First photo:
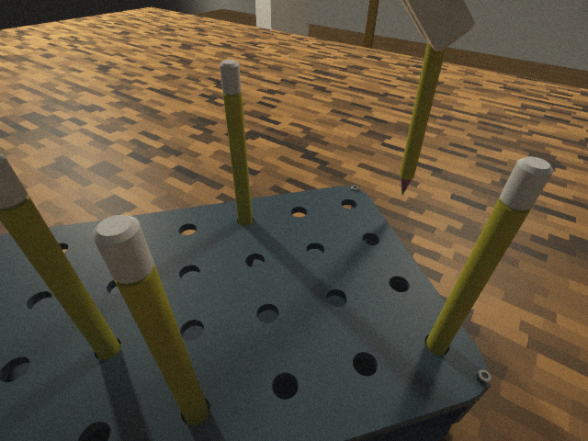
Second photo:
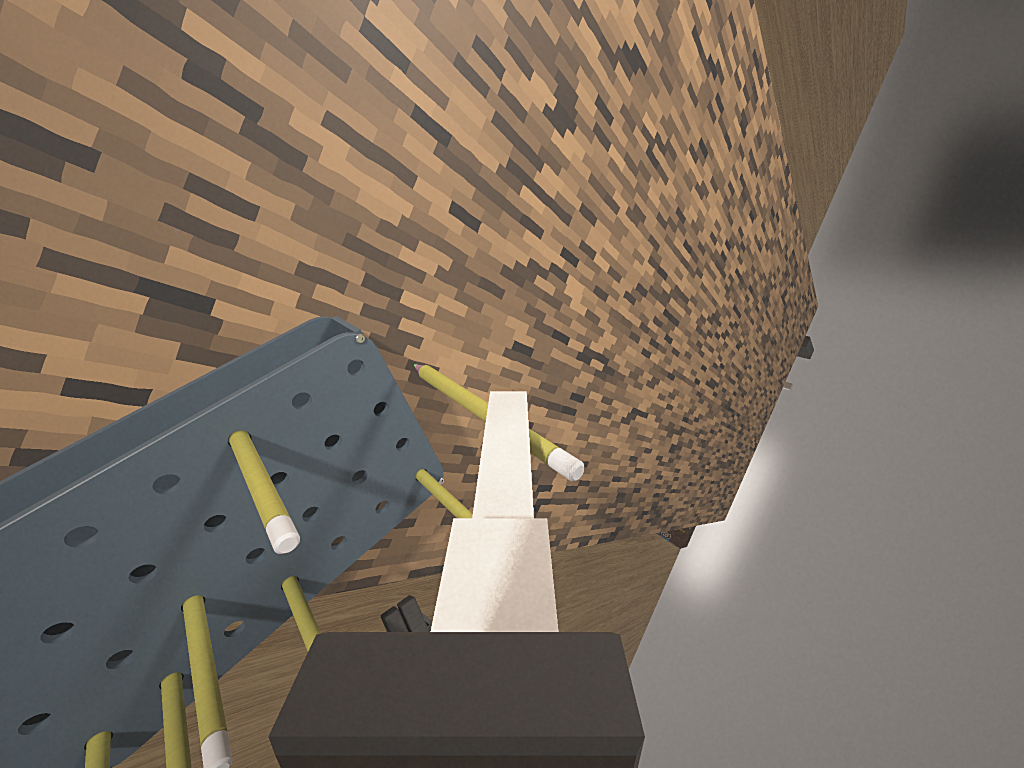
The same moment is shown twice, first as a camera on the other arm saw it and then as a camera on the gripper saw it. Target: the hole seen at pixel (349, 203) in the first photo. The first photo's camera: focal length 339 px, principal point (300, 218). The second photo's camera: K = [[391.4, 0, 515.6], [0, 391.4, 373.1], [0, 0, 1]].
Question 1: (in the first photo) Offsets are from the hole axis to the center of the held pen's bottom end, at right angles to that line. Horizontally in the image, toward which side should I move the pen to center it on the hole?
The left.

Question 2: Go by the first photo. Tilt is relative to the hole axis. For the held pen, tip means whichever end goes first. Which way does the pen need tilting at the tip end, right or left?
Left
